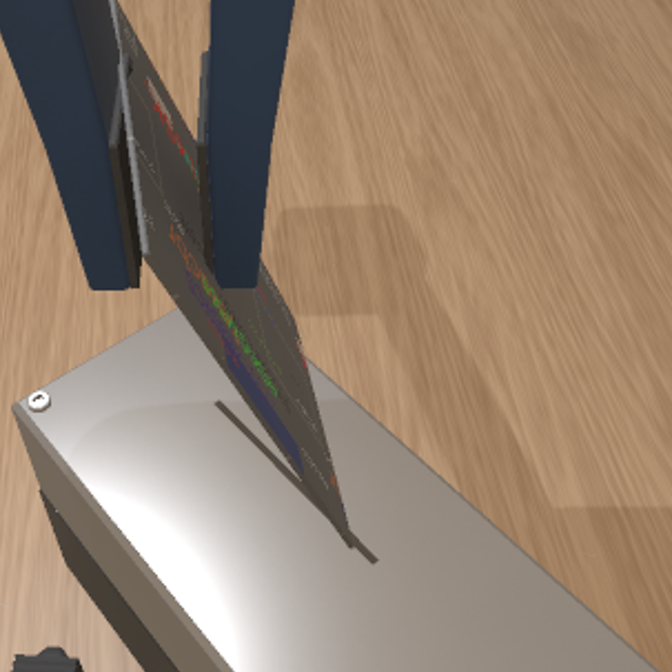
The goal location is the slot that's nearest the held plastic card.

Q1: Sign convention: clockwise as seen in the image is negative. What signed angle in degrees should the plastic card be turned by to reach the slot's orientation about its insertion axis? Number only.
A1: 30
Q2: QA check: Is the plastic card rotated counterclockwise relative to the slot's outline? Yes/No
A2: No
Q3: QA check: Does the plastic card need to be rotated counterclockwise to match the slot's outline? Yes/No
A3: Yes
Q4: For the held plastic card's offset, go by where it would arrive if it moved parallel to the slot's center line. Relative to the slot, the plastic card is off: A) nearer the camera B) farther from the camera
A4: A
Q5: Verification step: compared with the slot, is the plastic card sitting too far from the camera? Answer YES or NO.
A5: NO
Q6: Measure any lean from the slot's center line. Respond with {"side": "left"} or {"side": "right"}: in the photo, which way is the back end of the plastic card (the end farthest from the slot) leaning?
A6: {"side": "left"}
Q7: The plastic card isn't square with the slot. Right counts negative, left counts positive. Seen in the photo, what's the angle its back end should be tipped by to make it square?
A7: -18°
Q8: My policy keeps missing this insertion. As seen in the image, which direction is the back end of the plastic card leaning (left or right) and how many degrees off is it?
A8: Left, 18 degrees
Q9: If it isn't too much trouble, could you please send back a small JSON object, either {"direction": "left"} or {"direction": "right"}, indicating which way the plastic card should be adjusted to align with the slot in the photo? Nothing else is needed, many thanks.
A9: {"direction": "left"}
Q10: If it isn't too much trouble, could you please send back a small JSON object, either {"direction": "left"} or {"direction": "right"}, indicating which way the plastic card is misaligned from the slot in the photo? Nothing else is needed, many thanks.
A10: {"direction": "right"}
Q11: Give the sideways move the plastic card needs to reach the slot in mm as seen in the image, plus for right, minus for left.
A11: -6.0 mm
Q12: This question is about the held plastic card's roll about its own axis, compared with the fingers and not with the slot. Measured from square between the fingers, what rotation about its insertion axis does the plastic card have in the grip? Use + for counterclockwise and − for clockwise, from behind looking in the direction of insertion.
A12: 10°
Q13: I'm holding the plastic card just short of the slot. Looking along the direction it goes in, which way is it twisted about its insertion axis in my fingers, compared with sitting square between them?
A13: Counterclockwise
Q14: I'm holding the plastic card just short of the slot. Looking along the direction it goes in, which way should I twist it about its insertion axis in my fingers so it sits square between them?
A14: Clockwise
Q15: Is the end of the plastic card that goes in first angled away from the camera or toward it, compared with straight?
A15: away
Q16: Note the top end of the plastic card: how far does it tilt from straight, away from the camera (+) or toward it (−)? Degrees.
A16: -6°
